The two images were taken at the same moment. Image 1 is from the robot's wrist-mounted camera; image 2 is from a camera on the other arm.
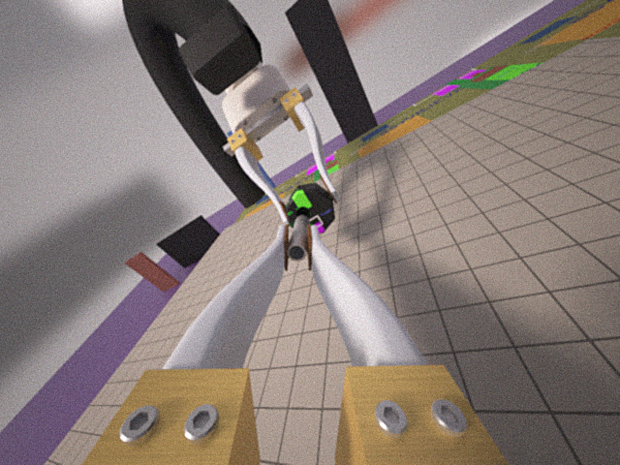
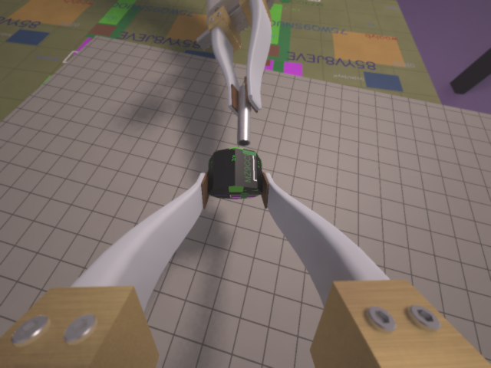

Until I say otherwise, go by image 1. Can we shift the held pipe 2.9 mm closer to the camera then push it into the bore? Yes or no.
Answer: No. Swing the held pipe's back end 2.3° right, pivoting on its tip. Then make that move, and slide it straight in.
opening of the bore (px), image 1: [303, 213]
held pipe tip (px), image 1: [302, 222]
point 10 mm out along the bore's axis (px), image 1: [302, 217]
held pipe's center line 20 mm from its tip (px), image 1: [300, 233]
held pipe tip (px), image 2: [243, 143]
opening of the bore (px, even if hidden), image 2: [241, 156]
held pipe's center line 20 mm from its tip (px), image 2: [244, 119]
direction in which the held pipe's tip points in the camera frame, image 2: [-0.02, 0.97, -0.24]
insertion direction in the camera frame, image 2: [0.01, 0.96, -0.26]
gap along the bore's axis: 12.0 mm
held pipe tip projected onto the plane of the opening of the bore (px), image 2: [243, 158]
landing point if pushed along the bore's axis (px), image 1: [302, 217]

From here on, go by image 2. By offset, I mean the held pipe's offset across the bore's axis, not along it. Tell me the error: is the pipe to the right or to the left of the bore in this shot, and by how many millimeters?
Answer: To the right, 1.7 millimeters

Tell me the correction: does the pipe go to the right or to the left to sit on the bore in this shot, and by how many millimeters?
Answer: To the left, 1.7 millimeters
